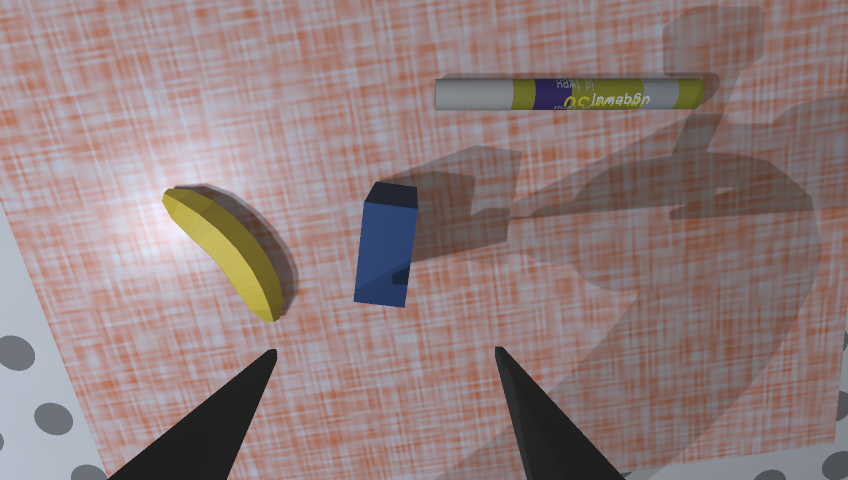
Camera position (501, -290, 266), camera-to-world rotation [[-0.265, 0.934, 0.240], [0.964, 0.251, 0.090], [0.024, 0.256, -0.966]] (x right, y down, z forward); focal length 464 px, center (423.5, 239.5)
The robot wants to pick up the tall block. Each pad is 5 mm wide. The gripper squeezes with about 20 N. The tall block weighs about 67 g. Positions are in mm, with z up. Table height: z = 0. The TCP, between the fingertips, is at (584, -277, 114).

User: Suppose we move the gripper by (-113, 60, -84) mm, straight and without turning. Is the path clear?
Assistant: Yes

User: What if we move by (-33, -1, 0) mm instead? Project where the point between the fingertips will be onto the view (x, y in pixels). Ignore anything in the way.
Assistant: (407, 266)

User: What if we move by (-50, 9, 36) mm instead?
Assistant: (460, 261)

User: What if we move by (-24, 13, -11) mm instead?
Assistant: (436, 289)

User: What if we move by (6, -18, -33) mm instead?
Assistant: (345, 317)
